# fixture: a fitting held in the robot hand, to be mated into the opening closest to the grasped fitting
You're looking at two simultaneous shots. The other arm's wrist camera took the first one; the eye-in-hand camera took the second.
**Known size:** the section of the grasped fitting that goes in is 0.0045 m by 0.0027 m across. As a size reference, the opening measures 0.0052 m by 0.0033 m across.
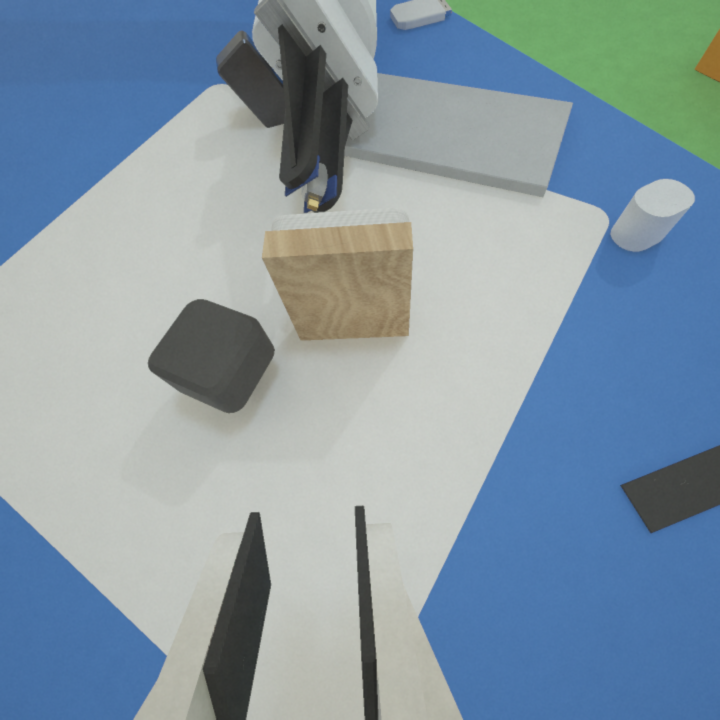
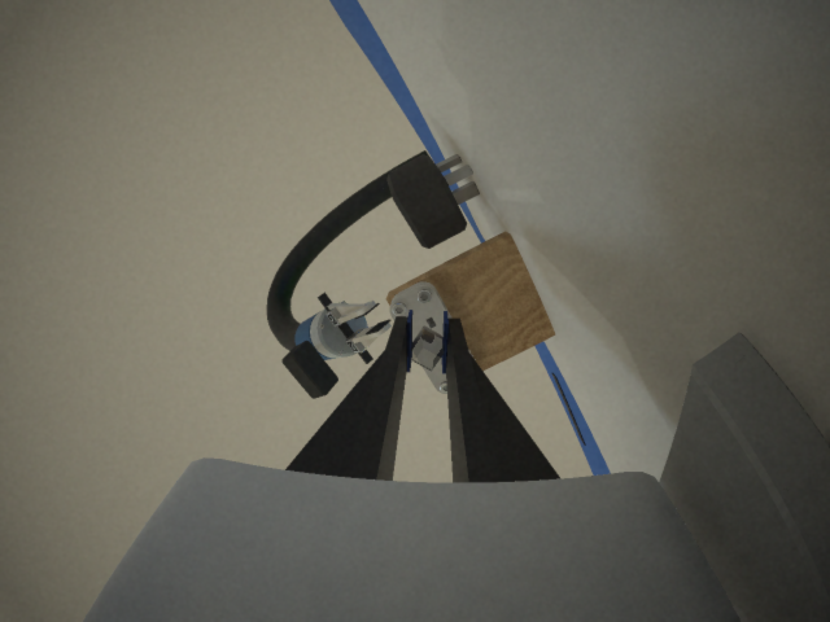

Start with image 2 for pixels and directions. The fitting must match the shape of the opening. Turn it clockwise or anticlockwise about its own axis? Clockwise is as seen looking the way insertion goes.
clockwise
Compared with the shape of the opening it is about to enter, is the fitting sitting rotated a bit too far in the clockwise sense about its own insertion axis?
No
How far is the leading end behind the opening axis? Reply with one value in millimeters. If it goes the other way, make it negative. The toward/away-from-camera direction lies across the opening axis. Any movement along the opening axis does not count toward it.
-4
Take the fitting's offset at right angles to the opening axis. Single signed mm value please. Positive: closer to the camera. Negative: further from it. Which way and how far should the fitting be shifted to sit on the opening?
-4
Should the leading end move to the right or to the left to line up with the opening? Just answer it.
right
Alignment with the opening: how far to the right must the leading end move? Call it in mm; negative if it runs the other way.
1
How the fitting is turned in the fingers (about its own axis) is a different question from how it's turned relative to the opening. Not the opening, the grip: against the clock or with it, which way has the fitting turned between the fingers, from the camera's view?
with
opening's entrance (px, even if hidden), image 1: [318, 239]
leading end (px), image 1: [312, 207]
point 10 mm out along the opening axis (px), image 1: [319, 222]
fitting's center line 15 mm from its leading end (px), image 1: [314, 185]
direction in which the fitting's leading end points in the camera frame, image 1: [0.00, 0.90, -0.43]
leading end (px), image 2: [428, 330]
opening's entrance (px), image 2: [431, 322]
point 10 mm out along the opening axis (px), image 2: [431, 330]
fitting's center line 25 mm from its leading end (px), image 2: [427, 355]
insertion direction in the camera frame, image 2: [0.02, -0.32, 0.95]
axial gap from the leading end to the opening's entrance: 20 mm
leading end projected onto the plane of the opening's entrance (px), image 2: [428, 315]
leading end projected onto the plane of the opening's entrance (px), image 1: [310, 240]
